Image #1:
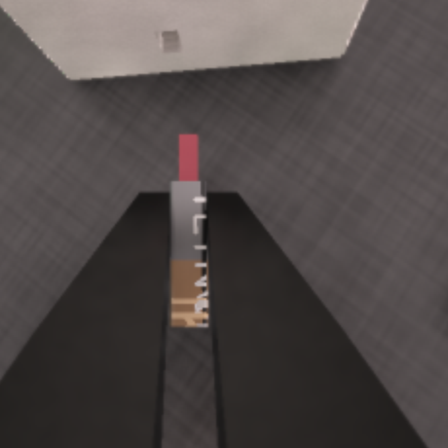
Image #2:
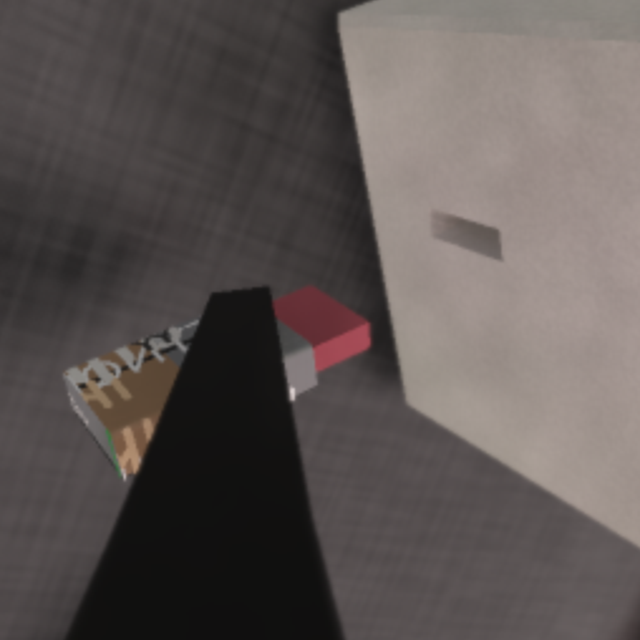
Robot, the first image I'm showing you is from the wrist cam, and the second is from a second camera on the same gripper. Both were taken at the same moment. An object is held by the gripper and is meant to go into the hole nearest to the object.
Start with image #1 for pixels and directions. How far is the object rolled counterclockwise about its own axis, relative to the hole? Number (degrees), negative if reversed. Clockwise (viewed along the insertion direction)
-5

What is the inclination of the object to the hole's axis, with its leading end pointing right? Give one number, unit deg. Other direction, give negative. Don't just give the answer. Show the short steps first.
Leading end at (188, 139)
30 mm back along its center line: (188, 289)
If it were straight, that would be at (197, 289)
The difference has a component of 8.7 px left
At about 5.04 px/mm, that's 8.7 / 5.04 = 1.7 mm
Its rear end leans asin(1.7 / 30) = 3° that way, so its leading end points right
=> 3

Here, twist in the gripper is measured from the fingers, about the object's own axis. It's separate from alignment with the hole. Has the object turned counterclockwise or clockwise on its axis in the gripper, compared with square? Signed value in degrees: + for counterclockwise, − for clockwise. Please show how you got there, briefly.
Across its leading end, its midline runs from (179, 139) to (196, 139)
Square in the fingers, that would run from (179, 139) to (196, 139)
So it's rolled about 0°
=> 0

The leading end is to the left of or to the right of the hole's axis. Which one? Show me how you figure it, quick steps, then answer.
Leading end at (188, 139), hole at (169, 42)
Gap along the axis ≈ 22.1 mm
Pushed straight in, it lands at (182, 41)
Its miss has a component of 12.3 px right
Scale that way ≈ 4.5 px/mm
Offset = 12.3 / 4.5 = 2.7 mm
=> Right
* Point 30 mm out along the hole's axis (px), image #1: (177, 178)
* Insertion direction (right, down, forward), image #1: [-0.06, -0.95, 0.30]
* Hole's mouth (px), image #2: (463, 233)
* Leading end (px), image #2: (340, 314)
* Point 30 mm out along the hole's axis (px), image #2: (287, 321)
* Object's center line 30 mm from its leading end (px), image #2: (138, 403)
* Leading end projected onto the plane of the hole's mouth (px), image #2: (465, 250)

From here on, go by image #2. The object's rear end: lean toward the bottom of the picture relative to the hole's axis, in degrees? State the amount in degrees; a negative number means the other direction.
-3

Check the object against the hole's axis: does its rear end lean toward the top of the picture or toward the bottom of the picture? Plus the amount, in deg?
Up, 3 deg
